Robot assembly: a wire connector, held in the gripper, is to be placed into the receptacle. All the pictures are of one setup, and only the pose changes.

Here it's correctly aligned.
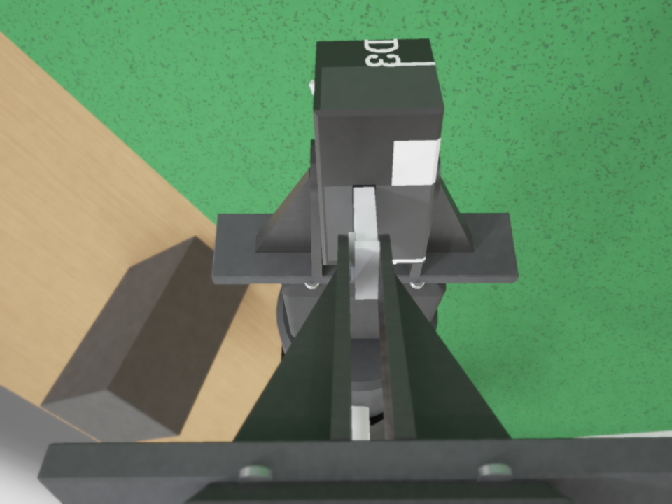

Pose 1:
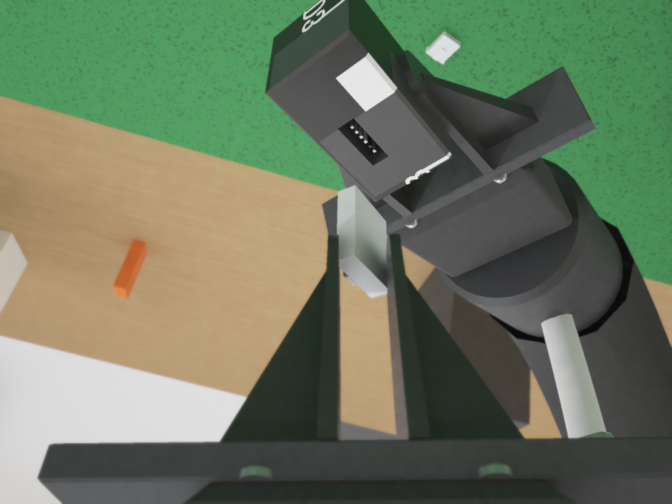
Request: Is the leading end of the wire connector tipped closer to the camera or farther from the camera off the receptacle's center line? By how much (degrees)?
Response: Closer, 7°
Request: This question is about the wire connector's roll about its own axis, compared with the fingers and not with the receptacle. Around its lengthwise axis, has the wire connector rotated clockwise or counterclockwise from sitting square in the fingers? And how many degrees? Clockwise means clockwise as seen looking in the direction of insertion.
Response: Counterclockwise, 30°
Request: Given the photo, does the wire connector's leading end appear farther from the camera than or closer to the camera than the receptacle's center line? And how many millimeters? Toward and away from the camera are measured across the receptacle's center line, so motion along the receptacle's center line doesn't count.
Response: Closer, 2 mm

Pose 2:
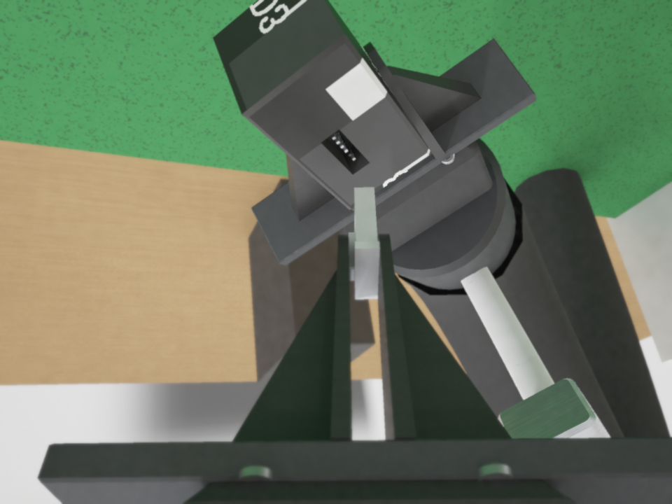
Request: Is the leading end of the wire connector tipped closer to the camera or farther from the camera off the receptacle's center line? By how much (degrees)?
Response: Farther, 13°
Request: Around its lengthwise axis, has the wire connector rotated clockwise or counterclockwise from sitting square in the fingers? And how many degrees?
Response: 0°
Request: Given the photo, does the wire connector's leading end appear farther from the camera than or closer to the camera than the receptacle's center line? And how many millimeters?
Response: Farther, 6 mm
